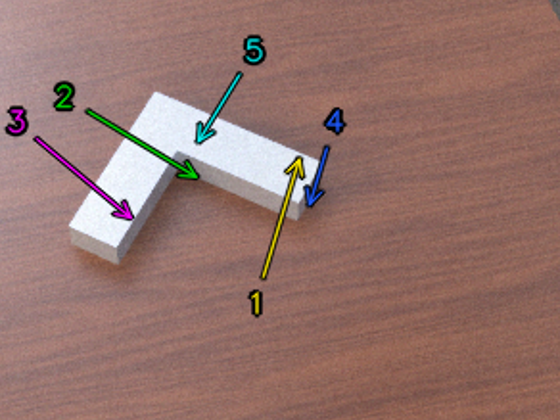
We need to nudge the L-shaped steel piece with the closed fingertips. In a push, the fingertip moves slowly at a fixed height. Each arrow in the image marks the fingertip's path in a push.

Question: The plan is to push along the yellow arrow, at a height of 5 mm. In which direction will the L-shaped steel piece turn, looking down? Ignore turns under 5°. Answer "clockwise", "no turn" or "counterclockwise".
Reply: counterclockwise

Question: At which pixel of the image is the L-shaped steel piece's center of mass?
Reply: (185, 171)

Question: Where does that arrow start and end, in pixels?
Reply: From (263, 277) to (299, 159)
